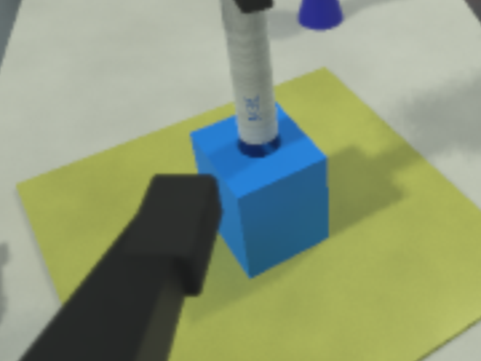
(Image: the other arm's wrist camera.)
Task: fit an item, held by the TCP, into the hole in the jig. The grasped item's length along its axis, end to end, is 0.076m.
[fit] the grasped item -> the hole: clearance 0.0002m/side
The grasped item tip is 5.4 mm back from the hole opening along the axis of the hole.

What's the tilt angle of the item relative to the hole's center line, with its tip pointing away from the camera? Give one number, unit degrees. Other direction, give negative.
0
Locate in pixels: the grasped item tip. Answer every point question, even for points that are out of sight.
[258, 131]
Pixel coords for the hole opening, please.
[259, 142]
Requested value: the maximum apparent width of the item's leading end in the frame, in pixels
40 px
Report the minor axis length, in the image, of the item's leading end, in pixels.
26 px
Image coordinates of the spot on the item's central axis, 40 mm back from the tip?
[246, 34]
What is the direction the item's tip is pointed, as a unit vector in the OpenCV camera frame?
[-0.02, 0.77, 0.64]
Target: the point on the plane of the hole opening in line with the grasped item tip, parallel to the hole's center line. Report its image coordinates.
[259, 142]
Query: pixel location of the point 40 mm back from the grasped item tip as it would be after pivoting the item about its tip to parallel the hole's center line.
[247, 34]
